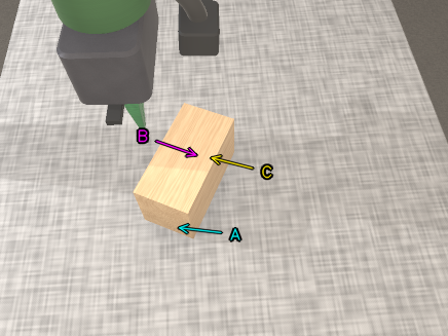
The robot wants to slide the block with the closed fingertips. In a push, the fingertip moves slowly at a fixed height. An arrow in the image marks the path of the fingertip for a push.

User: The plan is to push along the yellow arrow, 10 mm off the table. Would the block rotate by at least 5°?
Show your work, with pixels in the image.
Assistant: The push goes from [252, 168] to [211, 157].
In the image, it goes mostly left.
The center of mass is at [188, 170]. Projected to the push's height, it's at [190, 179].
The push's line passes above the center of mass.
Pushing left, above the center of mass, turns it counterclockwise.
Answer: Yes
